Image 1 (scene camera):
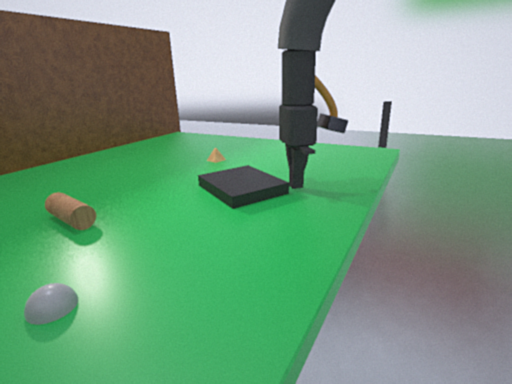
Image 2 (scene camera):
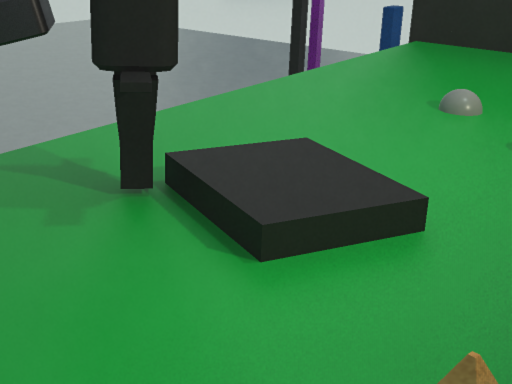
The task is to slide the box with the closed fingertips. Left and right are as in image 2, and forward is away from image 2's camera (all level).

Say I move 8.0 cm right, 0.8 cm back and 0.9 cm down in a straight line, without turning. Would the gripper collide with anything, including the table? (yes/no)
yes
